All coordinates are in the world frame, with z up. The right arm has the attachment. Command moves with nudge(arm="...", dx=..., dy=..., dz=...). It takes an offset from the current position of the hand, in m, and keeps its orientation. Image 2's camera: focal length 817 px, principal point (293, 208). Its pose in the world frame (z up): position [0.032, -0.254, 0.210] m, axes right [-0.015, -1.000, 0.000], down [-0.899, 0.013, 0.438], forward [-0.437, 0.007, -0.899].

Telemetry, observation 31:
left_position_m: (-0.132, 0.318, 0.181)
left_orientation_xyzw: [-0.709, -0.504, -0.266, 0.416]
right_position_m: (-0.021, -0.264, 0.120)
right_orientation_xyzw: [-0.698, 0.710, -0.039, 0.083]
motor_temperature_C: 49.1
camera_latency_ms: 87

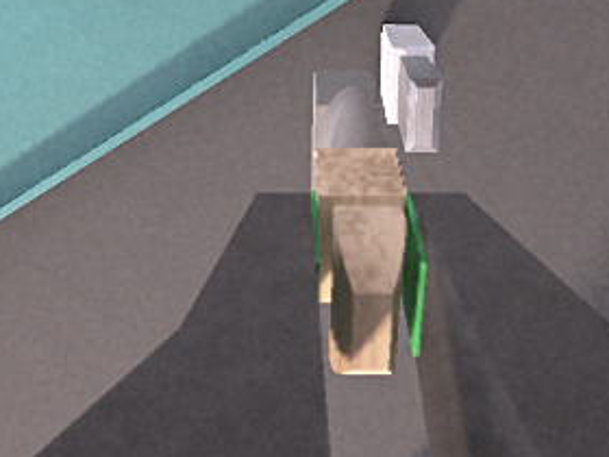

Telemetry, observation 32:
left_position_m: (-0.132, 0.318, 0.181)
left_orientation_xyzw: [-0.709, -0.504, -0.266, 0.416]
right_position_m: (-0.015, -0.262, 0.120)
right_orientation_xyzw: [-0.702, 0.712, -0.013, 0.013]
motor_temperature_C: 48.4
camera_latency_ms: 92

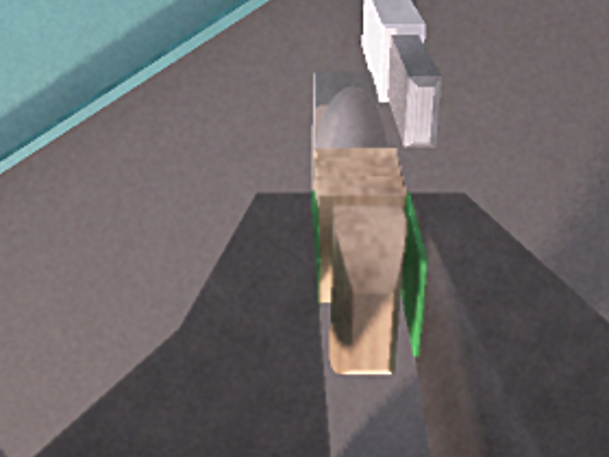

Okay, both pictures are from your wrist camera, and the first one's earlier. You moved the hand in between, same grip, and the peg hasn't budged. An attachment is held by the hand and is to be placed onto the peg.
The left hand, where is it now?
(-0.132, 0.318, 0.181)
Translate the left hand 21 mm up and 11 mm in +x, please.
nudge(arm="left", dx=0.011, dy=0.000, dz=0.021)
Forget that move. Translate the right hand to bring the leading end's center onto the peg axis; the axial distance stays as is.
nudge(arm="right", dx=0.000, dy=-0.014, dz=0.000)
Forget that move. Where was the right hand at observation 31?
(-0.021, -0.264, 0.120)
